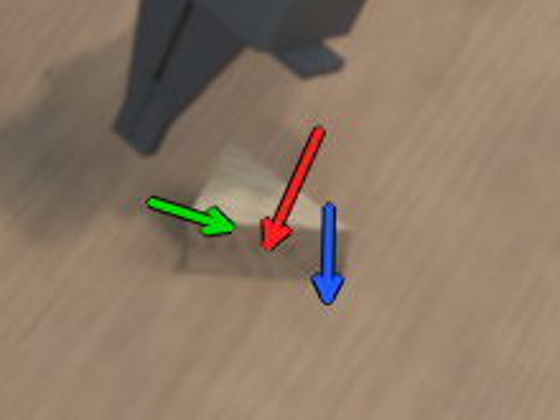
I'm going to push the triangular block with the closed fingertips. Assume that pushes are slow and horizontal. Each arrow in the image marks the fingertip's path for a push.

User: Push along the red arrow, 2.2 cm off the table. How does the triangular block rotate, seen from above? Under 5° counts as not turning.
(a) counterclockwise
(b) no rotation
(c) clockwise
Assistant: c
